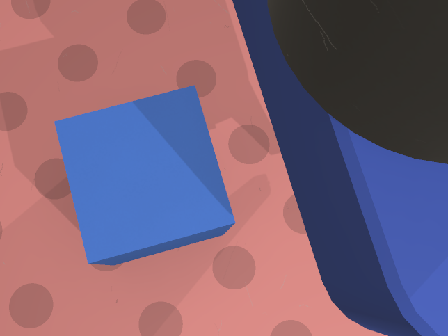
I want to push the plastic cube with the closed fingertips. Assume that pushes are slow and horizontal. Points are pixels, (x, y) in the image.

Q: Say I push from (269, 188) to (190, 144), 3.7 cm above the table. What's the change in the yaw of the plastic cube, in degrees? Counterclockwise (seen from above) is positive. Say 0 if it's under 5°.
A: 16
